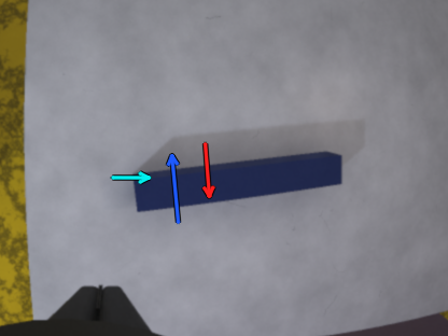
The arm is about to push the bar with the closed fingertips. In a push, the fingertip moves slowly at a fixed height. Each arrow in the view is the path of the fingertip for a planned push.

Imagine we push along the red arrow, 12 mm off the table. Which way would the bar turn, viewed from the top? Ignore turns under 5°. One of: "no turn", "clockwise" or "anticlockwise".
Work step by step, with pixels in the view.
The push goes from (205, 144) to (209, 196).
In the view, it goes mostly down.
The center of mass is at (242, 179).
The push's line passes left of the center of mass.
Pushing down, left of the center of mass, turns it counterclockwise.
Answer: anticlockwise
